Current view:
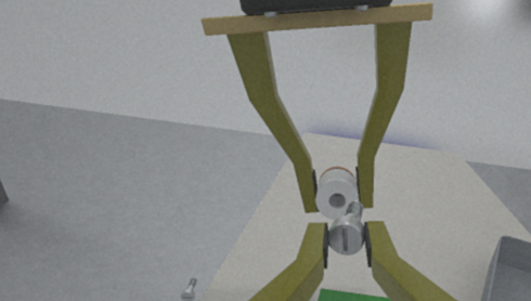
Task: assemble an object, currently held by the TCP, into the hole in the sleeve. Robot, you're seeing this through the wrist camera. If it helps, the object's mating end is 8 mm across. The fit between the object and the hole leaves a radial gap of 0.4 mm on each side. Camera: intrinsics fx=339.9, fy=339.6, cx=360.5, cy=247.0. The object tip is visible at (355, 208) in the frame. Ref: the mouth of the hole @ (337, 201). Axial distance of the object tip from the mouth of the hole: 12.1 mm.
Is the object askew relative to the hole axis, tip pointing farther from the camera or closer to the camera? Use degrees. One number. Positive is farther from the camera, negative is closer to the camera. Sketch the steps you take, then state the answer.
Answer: Tip at (355, 208)
30 mm back along its center line: (346, 235)
If it were straight, that would be at (358, 236)
The difference has a component of 1.4 px closer to the camera
At about 2.15 px/mm, that's 1.4 / 2.15 = 0.7 mm
Its back end leans asin(0.7 / 30) = 1° that way, so its tip points farther from the camera
So: +1
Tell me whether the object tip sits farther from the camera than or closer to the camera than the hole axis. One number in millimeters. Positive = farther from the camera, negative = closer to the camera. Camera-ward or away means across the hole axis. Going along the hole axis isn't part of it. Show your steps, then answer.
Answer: Tip at (355, 208), hole at (337, 201)
Gap along the axis ≈ 12.1 mm
Pushed straight in, it lands at (354, 199)
Its miss has a component of 1.2 px closer to the camera
Scale that way ≈ 1.81 px/mm
Offset = 1.2 / 1.81 = 0.7 mm
So: -0.7
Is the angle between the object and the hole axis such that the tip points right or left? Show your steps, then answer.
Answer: Tip at (355, 208)
30 mm back along its center line: (346, 235)
If it were straight, that would be at (358, 236)
The difference has a component of 11.9 px left
At about 2.43 px/mm, that's 11.9 / 2.43 = 4.9 mm
Its back end leans asin(4.9 / 30) = 9° that way, so its tip points right
So: Right
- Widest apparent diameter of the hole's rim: 17 px
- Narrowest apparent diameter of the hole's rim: 16 px
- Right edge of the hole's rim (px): (345, 200)
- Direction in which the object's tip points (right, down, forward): [0.11, -0.47, 0.87]
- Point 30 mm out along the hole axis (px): (337, 226)
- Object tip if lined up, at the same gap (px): (337, 210)
